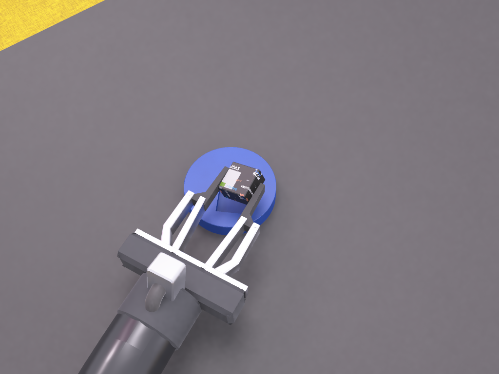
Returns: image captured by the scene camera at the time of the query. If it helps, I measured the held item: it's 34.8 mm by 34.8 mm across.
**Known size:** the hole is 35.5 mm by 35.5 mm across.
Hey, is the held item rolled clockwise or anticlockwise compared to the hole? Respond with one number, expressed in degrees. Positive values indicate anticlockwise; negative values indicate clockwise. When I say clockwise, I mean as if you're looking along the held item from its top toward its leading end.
-22.1
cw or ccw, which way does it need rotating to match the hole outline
ccw
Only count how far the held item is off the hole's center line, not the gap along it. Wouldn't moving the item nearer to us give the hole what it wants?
No
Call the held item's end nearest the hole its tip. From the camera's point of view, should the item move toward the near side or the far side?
Toward the far side.
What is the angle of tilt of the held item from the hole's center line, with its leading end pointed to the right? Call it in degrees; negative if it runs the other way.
17.1
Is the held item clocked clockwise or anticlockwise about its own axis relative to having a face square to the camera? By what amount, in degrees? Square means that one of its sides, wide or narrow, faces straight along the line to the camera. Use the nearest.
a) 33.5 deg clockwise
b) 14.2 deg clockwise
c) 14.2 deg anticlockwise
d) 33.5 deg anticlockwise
d
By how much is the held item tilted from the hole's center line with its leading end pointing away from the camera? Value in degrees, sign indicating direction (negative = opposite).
-2.9
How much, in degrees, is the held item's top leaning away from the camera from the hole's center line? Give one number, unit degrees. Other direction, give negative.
2.9
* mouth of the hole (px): [233, 198]
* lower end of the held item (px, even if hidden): [244, 188]
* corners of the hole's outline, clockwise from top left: [220, 184], [250, 187], [246, 214], [215, 211]
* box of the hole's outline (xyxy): [215, 184, 250, 214]
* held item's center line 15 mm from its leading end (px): [240, 181]
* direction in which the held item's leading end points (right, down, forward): [0.31, 0.50, 0.81]
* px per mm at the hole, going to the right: 0.9
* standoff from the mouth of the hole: 26 mm
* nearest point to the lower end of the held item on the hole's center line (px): [232, 187]
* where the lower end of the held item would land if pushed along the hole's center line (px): [245, 200]
